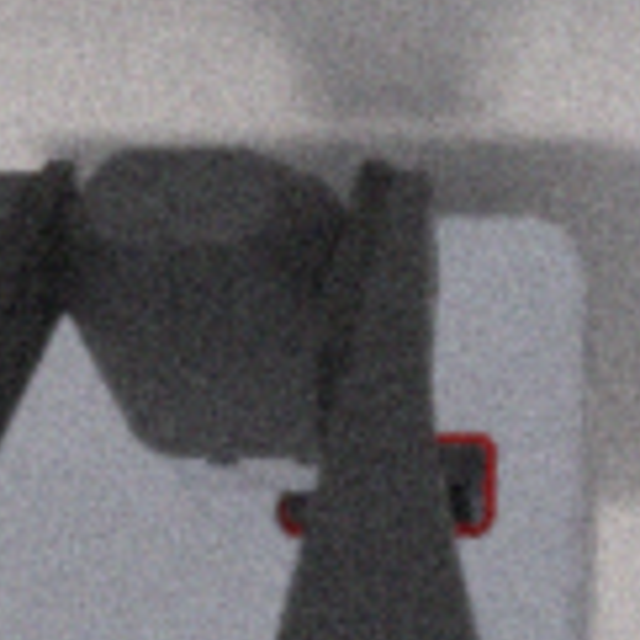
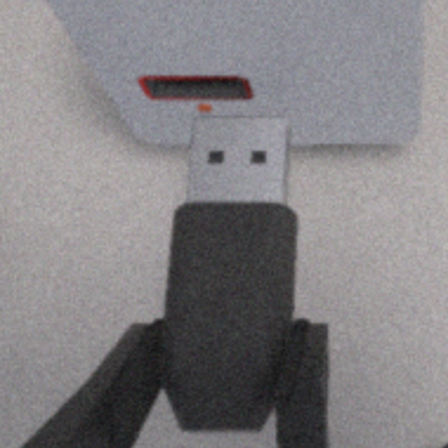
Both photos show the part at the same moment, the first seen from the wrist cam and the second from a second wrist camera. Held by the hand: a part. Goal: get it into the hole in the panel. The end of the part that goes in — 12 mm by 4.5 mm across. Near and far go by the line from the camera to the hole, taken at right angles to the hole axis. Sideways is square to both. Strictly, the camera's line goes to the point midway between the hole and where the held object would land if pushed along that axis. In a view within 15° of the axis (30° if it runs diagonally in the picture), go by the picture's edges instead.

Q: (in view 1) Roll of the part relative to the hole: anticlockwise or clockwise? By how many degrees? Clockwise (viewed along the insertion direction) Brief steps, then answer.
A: Across its tip, its midline runs from [187, 456] to [375, 456]
Matched to the hole, that would run from [187, 456] to [375, 456]
So it's rolled about 0°
Final answer: 0°
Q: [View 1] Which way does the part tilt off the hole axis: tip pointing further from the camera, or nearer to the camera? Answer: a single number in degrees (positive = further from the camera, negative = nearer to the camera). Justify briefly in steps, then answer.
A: Tip at [281, 456]
30 mm back along its center line: [206, 262]
If it were straight, that would be at [203, 282]
The difference has a component of 17.4 px further from the camera
At about 17.93 px/mm, that's 17.4 / 17.93 = 1.0 mm
Its rear end leans asin(1.0 / 30) = 2° that way, so its tip points nearer to the camera
Final answer: -2
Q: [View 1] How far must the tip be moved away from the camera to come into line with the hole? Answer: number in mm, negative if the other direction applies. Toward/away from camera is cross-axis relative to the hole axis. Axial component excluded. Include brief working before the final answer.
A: View 1: tip at [281, 456], hole at [387, 484]
View 2: tip at [243, 122], hole at [196, 88]
Let g be the gap along the axis, d the offset away from view 1's camera, and s the offset to the right in view 1
s ≈ -5.6 mm
In view 1 it looks 3.9 mm out along the axis: 0.29 g + 0.95 d + 0.06 s = 3.9
In view 2 it looks 3.7 mm out along the axis: 0.89 g + 0.35 d + 0.29 s = 3.7
Solving: g = 4.8 mm, d = 3.0 mm
Final answer: -3.0
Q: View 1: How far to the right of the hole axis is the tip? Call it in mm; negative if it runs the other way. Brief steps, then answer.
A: Tip at [281, 456], hole at [387, 484]
Gap along the axis ≈ 4.8 mm
Pushed straight in, it lands at [291, 478]
Its miss has a component of 88.4 px to the left
Scale that way ≈ 15.77 px/mm
Offset = 88.4 / 15.77 = 5.6 mm
Final answer: -5.6
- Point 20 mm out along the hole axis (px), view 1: [355, 383]
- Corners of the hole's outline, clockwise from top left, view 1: [294, 443], [486, 443], [483, 525], [287, 525]
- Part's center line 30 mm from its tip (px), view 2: [226, 358]
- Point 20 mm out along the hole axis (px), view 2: [181, 234]
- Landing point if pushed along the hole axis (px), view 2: [245, 89]
